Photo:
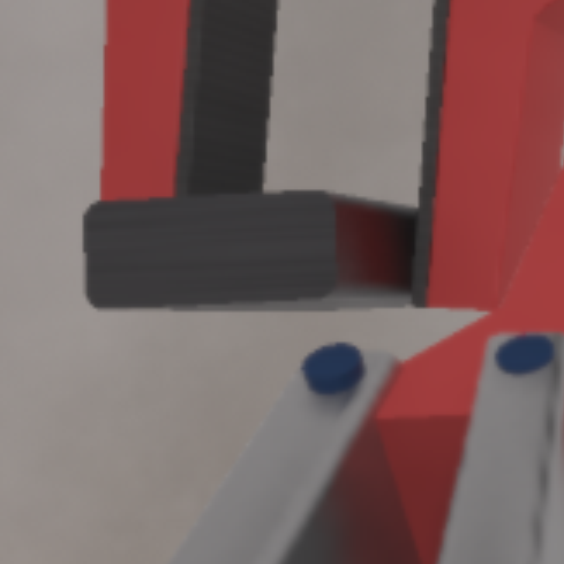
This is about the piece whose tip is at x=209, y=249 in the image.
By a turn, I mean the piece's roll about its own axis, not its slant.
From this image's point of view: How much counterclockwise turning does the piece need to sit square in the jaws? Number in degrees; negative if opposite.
-6
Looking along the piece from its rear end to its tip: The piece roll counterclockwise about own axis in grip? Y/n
No
